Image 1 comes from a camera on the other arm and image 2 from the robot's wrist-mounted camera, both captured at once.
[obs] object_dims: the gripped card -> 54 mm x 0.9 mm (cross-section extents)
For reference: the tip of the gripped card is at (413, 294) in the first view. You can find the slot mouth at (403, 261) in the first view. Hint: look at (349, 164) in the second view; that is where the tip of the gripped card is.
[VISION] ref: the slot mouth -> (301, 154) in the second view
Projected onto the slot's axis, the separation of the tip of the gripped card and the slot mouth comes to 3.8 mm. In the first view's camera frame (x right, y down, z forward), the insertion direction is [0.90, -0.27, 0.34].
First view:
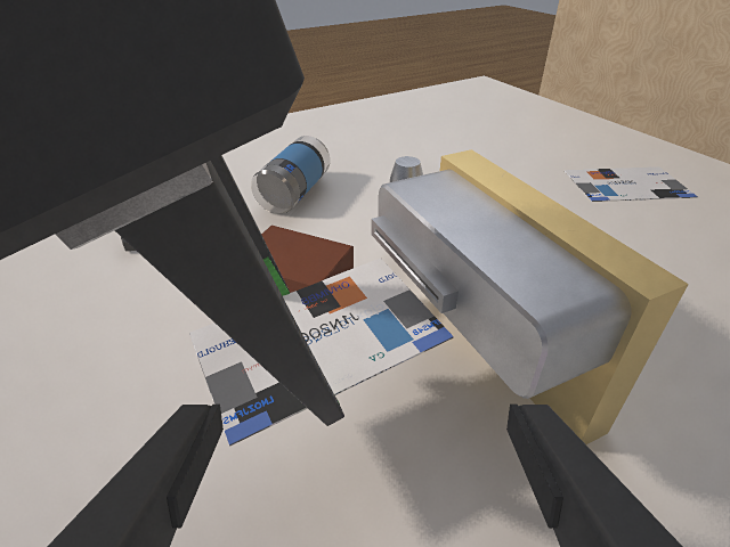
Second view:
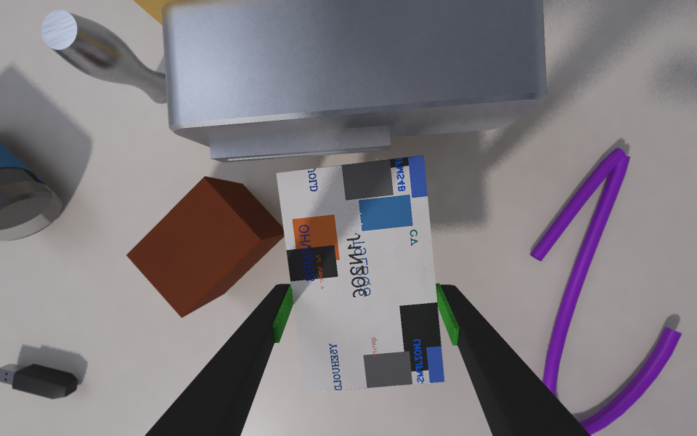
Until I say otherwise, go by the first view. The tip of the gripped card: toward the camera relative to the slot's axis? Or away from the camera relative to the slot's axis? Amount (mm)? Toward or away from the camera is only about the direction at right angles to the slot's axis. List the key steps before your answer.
The first view: tip at (413, 294), slot at (403, 261)
The second view: tip at (349, 164), slot at (301, 154)
Let g be the gap along the axis, d the offset away from the first view's camera, and s the offset downward in the first view
s ≈ 14.4 mm
In the first view it looks -0.5 mm out along the axis: 0.91 g + 0.41 d - 0.02 s = -0.5
In the second view it looks 17.0 mm across the axis (right is positive): -0.56 d + 0.83 s = 17.0
Solving: g = 3.8 mm, d = -9.0 mm
Answer: Toward, 9.0 mm
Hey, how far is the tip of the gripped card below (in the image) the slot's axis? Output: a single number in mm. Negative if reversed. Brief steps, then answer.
Tip at (413, 294), slot at (403, 261)
Gap along the axis ≈ 3.8 mm
Pushed straight in, it lands at (421, 291)
Its miss has a component of 34.1 px down in the image
Scale that way ≈ 2.37 px/mm
Offset = 34.1 / 2.37 = 14.4 mm
Answer: 14.4
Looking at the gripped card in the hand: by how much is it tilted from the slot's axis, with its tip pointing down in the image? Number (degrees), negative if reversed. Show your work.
Tip at (413, 294)
50 mm back along its center line: (301, 342)
If it were straight, that would be at (298, 331)
The difference has a component of 11.6 px down in the image
At about 2.67 px/mm, that's 11.6 / 2.67 = 4.3 mm
Its tail end leans asin(4.3 / 50) = 5° that way, so its tip points up in the image
Answer: -5
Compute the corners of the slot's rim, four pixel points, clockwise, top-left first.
(375, 229), (436, 296), (436, 299), (375, 232)
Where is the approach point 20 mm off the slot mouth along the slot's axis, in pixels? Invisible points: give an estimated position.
(361, 274)
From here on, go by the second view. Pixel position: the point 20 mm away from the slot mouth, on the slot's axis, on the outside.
(304, 210)
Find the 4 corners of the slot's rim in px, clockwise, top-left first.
(227, 159), (377, 148), (377, 149), (229, 160)
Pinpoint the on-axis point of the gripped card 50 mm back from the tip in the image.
(363, 297)
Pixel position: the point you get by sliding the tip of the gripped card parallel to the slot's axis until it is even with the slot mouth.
(348, 153)
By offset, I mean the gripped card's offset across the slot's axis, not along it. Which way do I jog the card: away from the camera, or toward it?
toward
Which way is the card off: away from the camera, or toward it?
away
